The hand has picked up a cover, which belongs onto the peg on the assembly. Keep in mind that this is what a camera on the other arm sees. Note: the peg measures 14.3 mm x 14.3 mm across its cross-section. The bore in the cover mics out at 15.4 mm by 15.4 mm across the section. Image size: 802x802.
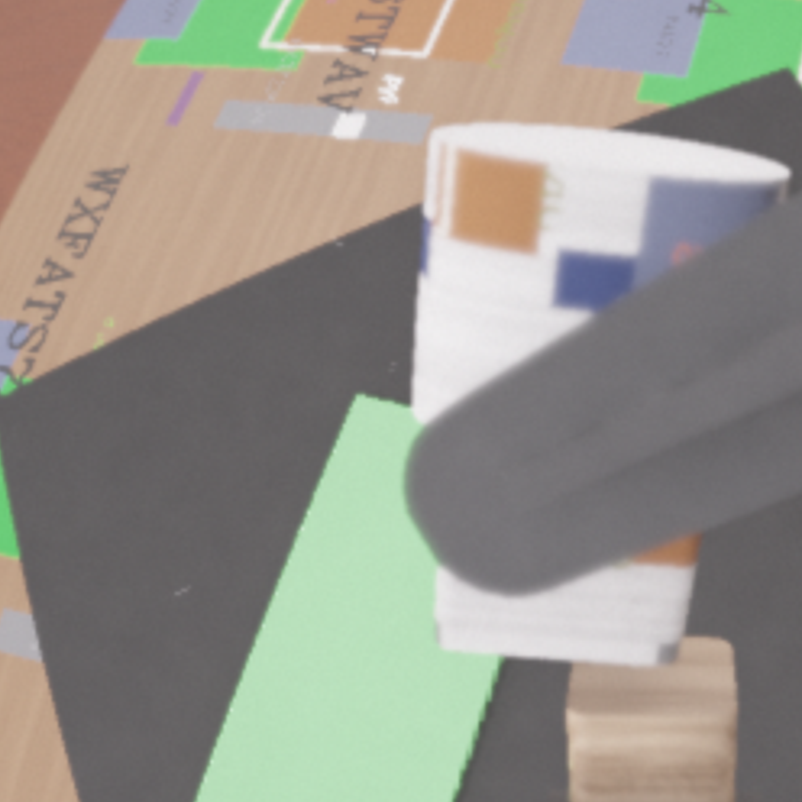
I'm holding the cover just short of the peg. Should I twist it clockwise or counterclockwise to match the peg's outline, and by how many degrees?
Clockwise, 5 degrees.

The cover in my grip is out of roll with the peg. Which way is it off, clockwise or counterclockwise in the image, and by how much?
Counterclockwise, by 5°.

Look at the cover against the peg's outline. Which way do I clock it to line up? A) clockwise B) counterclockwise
A

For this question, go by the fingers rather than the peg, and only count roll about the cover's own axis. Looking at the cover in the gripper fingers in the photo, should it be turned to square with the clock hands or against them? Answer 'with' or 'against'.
with

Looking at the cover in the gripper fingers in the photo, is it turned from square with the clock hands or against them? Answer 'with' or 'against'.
against

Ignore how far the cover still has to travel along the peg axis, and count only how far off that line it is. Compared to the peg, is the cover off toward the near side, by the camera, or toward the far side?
Toward the near side, 1 mm.

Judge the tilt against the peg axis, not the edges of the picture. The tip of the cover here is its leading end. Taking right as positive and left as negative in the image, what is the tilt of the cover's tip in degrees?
-8°

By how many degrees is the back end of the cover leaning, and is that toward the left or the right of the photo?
8°, toward the right.

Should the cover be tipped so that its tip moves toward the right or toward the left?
Its tip should move toward the right.

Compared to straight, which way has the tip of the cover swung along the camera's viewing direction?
Away from the camera

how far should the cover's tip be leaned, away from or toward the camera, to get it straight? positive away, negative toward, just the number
-10°

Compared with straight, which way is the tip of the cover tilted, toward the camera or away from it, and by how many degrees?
Away from the camera, 10°

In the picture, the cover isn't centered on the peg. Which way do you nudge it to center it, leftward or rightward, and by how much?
Rightward, 8 mm

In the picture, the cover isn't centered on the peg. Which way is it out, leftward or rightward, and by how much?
Leftward, 8 mm
